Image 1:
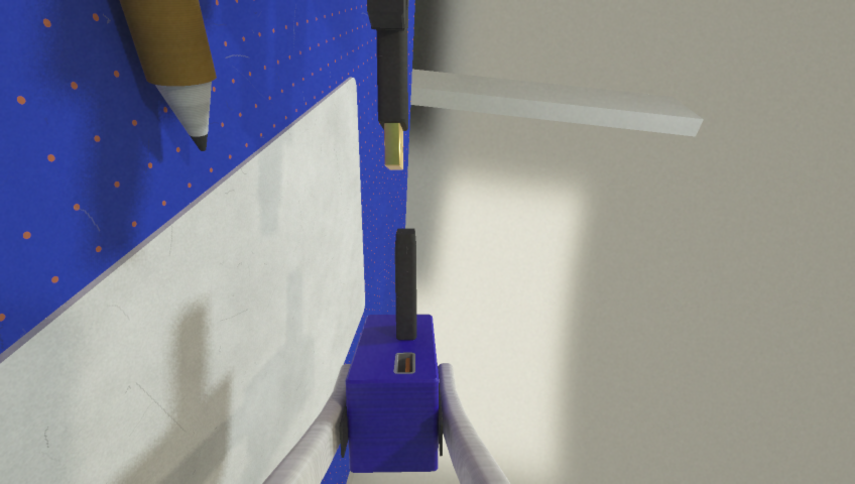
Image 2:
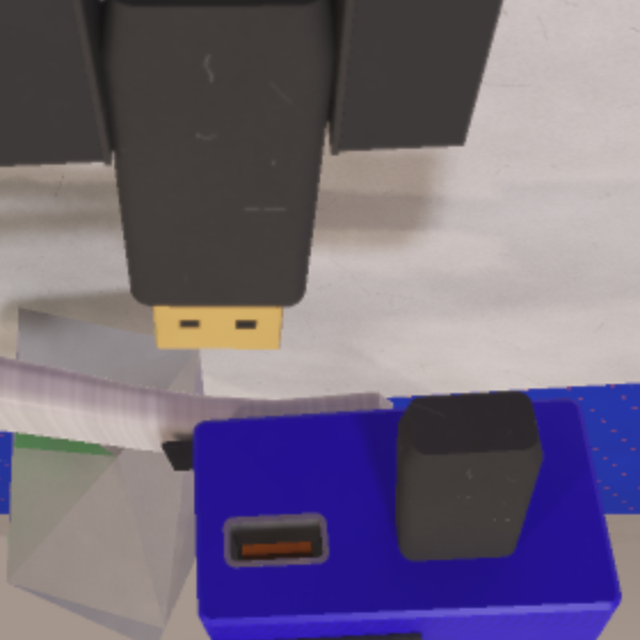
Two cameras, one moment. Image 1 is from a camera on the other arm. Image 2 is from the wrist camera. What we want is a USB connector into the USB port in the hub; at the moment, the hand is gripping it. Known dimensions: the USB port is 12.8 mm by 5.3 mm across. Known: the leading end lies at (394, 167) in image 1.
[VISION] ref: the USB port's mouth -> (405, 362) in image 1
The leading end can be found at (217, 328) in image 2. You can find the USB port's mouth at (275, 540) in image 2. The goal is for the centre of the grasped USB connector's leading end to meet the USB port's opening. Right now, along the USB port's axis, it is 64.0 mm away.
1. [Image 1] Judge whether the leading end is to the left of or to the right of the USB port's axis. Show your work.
Leading end at (394, 167), USB port at (405, 362)
Gap along the axis ≈ 64.0 mm
Pushed straight in, it lands at (397, 364)
Its miss has a component of 7.2 px to the left
Scale that way ≈ 3.0 px/mm
Offset = 7.2 / 3.0 = 2.4 mm
=> left
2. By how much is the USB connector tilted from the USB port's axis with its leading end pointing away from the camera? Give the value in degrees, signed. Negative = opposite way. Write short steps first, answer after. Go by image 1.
If it were straight, the USB connector would be seen about 89° from end-on
It's seen about 96° from end-on
Its rear end leans 96 - 89 = 7° further from the camera, so its leading end points nearer to the camera
=> -7
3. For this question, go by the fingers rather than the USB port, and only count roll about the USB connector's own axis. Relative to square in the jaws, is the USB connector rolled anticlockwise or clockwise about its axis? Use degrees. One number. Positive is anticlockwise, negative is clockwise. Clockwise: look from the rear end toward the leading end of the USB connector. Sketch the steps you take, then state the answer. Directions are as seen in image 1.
Across its leading end, its midline runs from (387, 168) to (402, 167)
Square in the fingers, that would run from (387, 167) to (402, 167)
So it's rolled about 2° clockwise
=> -2
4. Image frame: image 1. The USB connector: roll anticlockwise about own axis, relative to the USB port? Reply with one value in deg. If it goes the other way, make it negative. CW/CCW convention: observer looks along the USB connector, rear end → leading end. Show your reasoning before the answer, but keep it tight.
Across its leading end, its midline runs from (387, 168) to (402, 167)
Matched to the USB port, that would run from (387, 167) to (402, 167)
So it's rolled about 2° clockwise
=> -2
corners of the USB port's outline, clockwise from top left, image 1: (398, 353), (413, 353), (412, 372), (396, 372)
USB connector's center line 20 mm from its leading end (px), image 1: (393, 98)
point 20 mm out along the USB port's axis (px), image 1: (404, 306)
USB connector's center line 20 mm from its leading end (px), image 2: (217, 226)
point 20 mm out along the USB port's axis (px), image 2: (264, 494)
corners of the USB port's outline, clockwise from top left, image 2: (229, 523), (320, 518), (323, 557), (230, 561)
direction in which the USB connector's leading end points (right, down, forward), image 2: [0.05, 0.56, 0.83]
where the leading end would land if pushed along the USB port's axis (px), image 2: (268, 523)
